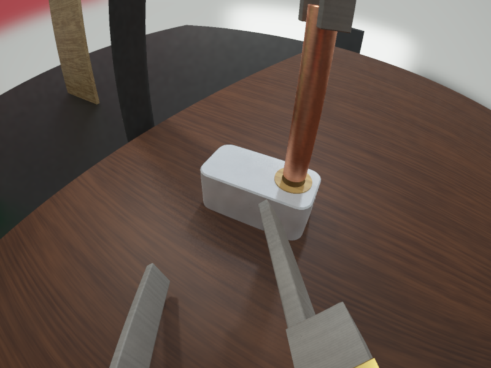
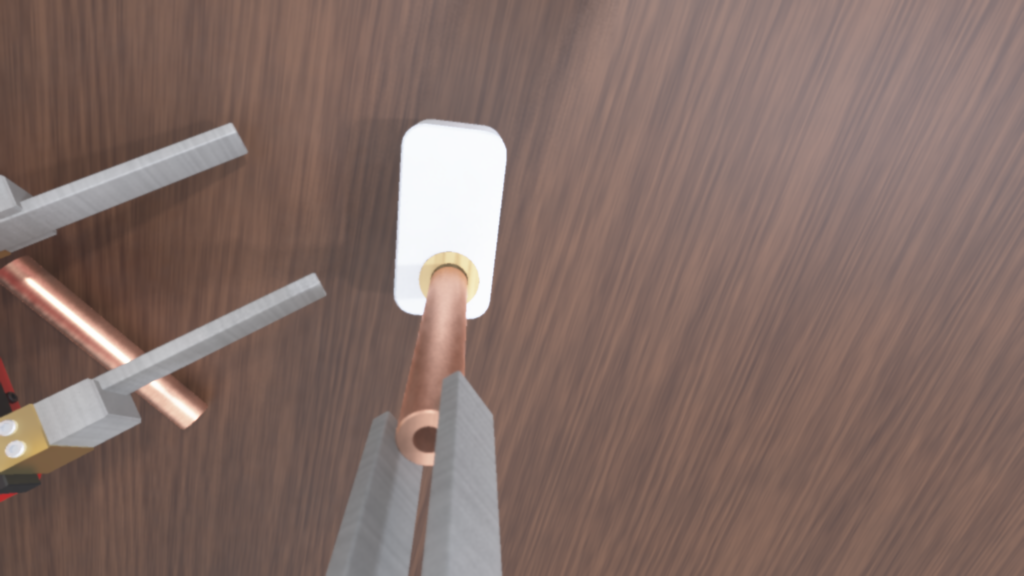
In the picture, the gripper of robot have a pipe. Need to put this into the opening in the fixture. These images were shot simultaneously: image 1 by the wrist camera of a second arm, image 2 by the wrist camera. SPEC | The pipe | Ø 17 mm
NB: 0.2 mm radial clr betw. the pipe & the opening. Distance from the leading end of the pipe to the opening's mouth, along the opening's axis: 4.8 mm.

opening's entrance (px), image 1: (293, 179)
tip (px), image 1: (294, 174)
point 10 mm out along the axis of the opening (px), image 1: (295, 168)
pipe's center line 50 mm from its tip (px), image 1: (307, 111)
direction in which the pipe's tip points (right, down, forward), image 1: [-0.04, 0.73, 0.68]
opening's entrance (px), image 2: (449, 281)
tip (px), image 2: (448, 284)
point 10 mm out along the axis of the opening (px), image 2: (448, 288)
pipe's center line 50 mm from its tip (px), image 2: (442, 332)
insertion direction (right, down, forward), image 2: [-0.06, -0.35, 0.94]
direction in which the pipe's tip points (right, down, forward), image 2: [-0.06, -0.35, 0.94]
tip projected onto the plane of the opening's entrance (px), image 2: (449, 281)
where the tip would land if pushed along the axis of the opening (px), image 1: (293, 179)
